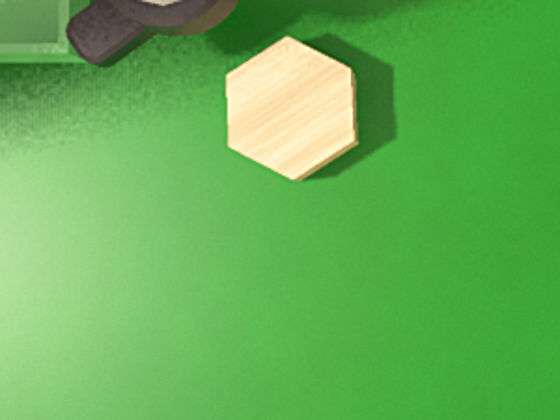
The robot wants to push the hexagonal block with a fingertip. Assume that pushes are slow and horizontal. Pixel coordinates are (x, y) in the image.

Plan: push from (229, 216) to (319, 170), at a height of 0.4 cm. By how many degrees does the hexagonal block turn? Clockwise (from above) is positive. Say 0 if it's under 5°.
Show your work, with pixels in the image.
In the image, it goes mostly right.
The center of mass is at (293, 109).
The push's line passes below the center of mass.
Pushing right, below the center of mass, turns it counterclockwise.
Answer: -31
